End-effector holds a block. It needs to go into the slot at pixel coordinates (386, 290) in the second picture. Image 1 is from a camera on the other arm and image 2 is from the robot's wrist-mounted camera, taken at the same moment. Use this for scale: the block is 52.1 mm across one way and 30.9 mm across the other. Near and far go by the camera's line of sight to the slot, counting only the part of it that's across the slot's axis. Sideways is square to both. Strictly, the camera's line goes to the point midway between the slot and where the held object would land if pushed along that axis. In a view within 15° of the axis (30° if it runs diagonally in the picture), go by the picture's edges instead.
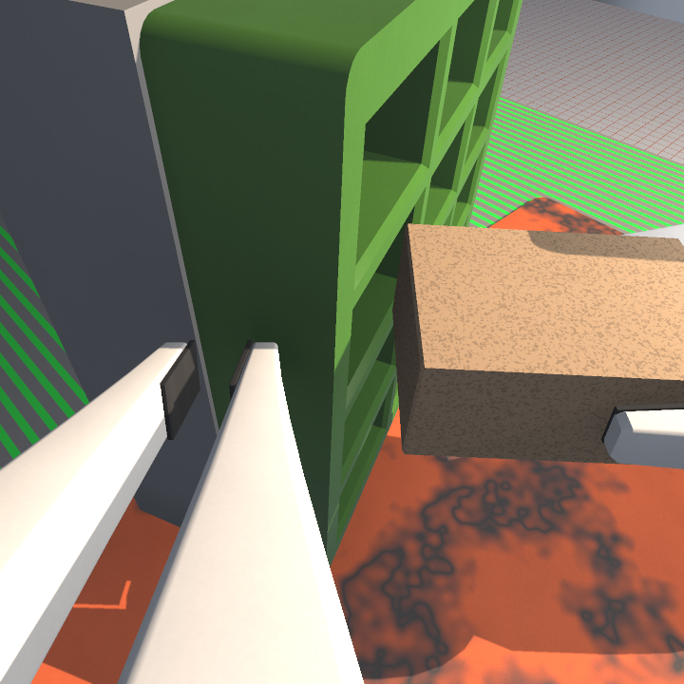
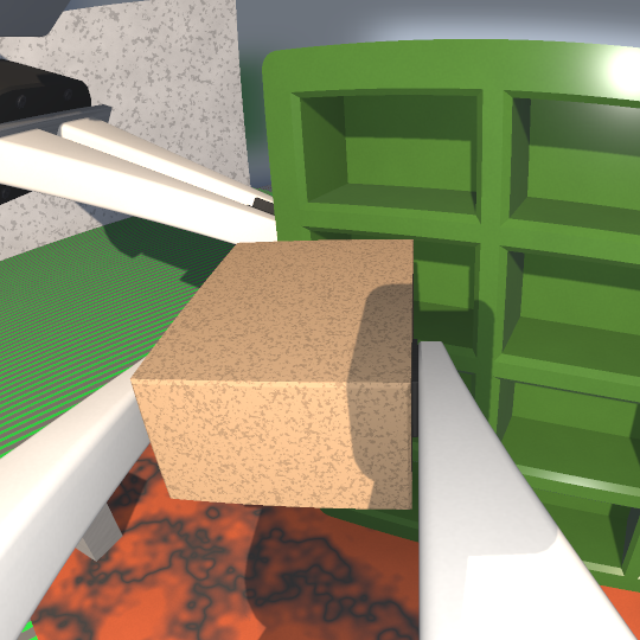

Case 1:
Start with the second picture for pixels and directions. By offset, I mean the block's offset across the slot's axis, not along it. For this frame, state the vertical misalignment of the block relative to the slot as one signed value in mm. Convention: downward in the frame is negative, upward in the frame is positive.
+12 mm

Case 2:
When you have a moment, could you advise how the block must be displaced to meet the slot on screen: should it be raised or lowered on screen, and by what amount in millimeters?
Lowered, 12 mm

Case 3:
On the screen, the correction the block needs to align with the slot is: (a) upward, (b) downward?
(b) downward

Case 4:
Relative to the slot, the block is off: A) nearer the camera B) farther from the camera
B

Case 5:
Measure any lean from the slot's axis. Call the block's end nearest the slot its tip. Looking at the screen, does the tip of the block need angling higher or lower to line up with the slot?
Lower

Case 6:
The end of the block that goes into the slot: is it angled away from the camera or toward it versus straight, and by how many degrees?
Away from the camera, 16°
